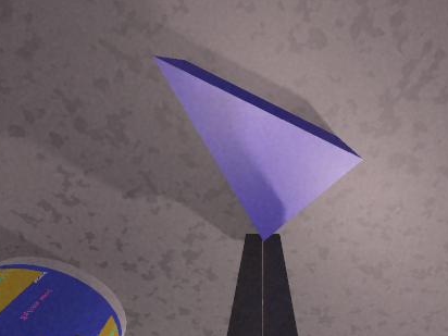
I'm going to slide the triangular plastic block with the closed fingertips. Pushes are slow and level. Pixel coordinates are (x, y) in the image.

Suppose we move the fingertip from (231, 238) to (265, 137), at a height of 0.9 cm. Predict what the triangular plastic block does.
It slides, and turns counterclockwise by about 35° (seen from above).
